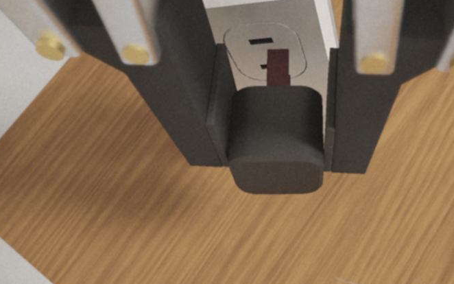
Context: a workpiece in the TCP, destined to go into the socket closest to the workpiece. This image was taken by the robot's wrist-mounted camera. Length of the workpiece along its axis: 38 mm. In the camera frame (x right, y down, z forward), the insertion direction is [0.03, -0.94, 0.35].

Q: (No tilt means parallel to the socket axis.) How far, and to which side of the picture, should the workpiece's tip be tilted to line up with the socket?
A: 2.2° to the right
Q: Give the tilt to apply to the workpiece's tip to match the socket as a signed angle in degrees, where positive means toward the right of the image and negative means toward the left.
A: +2.2°
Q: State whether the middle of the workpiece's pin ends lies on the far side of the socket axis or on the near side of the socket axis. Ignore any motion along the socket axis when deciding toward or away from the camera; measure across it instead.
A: near side
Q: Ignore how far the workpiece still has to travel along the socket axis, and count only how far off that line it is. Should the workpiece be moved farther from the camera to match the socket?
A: Yes
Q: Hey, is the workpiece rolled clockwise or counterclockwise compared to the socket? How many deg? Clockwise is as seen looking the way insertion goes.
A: clockwise, 10.3°
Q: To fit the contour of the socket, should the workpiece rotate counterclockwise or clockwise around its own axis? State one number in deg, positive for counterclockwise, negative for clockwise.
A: 10.3
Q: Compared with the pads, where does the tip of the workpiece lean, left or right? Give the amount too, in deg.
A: left, 3.7°
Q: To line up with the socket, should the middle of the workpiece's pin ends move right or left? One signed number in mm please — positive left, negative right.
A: 4.2
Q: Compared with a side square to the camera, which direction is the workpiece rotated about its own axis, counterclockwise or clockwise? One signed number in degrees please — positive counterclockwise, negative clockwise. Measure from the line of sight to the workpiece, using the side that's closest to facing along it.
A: 3.9
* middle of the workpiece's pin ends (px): (279, 63)
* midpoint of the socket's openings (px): (266, 54)
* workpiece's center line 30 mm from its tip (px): (278, 152)
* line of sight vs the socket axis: 53.6°
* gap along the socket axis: 5.5 mm
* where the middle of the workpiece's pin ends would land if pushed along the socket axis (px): (280, 47)
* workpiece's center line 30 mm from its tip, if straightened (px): (274, 152)
